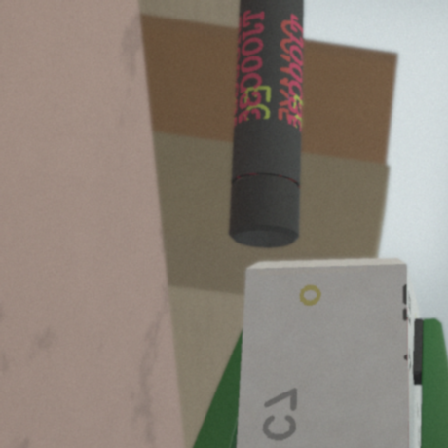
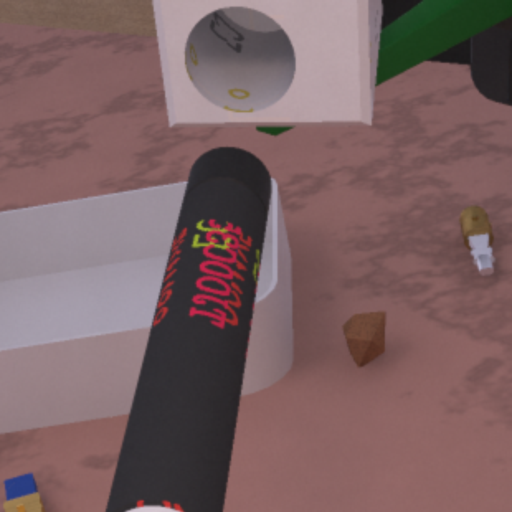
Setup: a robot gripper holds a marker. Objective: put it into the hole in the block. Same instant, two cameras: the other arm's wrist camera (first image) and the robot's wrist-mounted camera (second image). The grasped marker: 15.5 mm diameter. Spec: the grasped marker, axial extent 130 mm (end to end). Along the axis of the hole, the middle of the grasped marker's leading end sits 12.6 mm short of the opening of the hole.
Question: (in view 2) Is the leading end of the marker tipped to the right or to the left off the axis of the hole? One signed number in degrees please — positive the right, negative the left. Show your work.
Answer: Leading end at [230, 181]
50 mm back along its center line: [198, 342]
If it were straight, that would be at [190, 341]
The difference has a component of 8.0 px to the right
At about 6.42 px/mm, that's 8.0 / 6.42 = 1.2 mm
Its rear end leans asin(1.2 / 50) = 1° that way, so its leading end points to the left
So: -1

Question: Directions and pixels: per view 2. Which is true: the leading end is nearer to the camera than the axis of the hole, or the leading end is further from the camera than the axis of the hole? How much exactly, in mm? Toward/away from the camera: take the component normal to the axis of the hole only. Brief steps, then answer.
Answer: View 2: leading end at [230, 181], hole at [240, 60]
View 1: leading end at [264, 239], hole at [341, 289]
Let g be the gap along the axis, d the offset away from view 2's camera, and s the offset to the right in view 2
s ≈ 4.0 mm
In view 2 it looks 21.1 mm out along the axis: 0.43 g + 0.9 d - 0.02 s = 21.1
In view 1 it looks 11.0 mm out along the axis: 0.97 g - 0.12 d + 0.23 s = 11.0
Solving: g = 12.6 mm, d = 17.5 mm
So: further, 17.5 mm
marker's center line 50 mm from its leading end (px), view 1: [270, 42]
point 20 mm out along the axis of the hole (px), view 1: [342, 203]
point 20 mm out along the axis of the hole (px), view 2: [226, 111]
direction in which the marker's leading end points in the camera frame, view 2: [0.04, -0.66, 0.75]
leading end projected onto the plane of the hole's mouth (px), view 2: [239, 148]
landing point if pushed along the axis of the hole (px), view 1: [261, 293]
